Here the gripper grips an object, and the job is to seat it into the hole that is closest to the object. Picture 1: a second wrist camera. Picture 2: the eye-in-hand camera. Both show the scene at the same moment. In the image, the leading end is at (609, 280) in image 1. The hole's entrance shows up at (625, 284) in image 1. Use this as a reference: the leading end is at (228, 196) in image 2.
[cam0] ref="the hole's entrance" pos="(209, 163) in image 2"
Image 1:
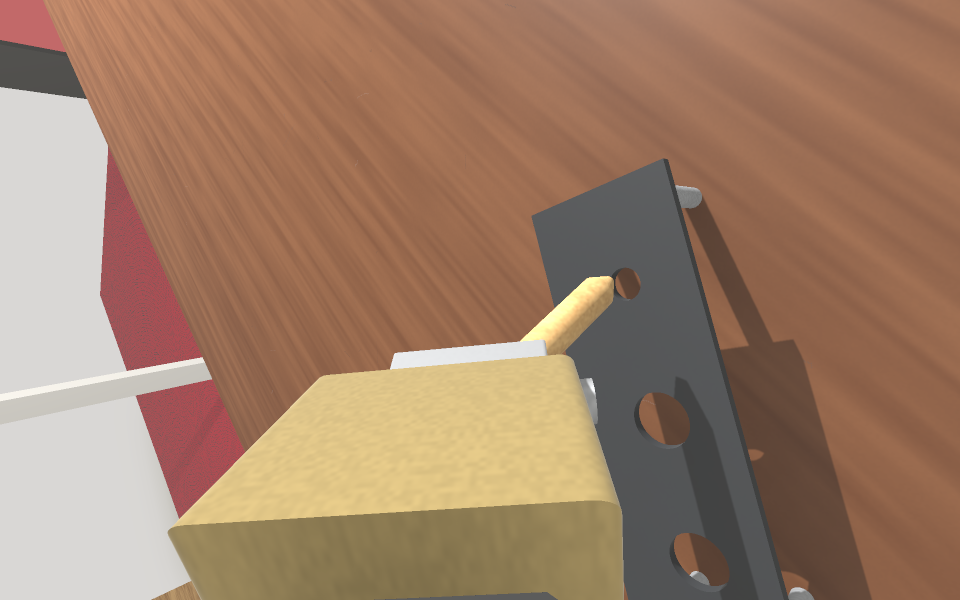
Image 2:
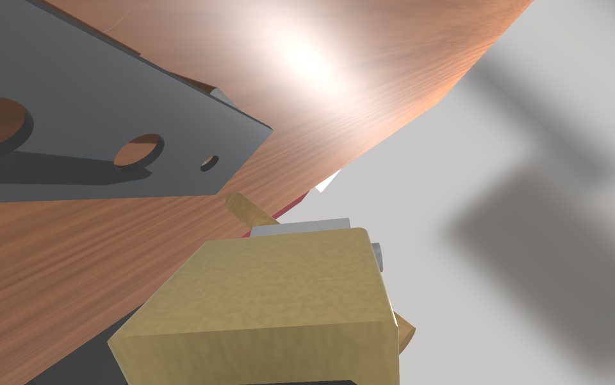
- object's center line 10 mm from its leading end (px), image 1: (580, 309)
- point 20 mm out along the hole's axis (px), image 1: (575, 293)
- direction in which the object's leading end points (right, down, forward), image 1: [0.68, -0.57, 0.46]
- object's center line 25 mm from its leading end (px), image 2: (276, 235)
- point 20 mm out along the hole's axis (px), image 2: (249, 207)
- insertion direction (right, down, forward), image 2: [-0.68, -0.71, 0.16]
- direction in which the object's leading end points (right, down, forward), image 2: [-0.68, -0.43, 0.59]
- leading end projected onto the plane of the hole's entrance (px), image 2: (205, 170)
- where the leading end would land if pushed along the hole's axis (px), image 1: (636, 275)

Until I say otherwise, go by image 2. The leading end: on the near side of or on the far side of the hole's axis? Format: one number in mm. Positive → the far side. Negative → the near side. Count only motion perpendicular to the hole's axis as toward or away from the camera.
2.1

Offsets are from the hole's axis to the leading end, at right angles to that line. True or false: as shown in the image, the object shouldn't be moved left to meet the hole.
True

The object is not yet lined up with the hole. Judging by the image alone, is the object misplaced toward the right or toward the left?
Toward the left

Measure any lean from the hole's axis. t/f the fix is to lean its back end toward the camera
false

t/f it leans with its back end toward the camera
true

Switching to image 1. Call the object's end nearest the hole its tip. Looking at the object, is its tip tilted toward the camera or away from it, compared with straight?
toward

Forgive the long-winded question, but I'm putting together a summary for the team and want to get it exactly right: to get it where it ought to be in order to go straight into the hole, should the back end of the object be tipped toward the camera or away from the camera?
Toward
